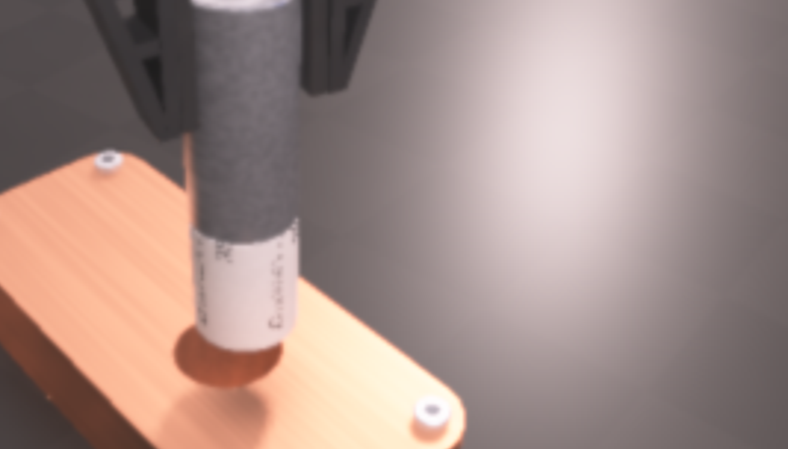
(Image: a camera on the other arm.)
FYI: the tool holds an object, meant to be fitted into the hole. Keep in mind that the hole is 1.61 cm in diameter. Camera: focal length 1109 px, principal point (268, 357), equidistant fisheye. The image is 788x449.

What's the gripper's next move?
Move the object 2.9 mm left and 1.6 mm away from the camera. Then push it straight in.

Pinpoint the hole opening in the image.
(228, 349)

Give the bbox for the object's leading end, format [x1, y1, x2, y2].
[195, 286, 297, 352]

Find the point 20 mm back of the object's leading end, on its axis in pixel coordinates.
(243, 199)

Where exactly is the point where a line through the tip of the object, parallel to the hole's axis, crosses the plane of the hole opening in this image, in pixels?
(248, 355)
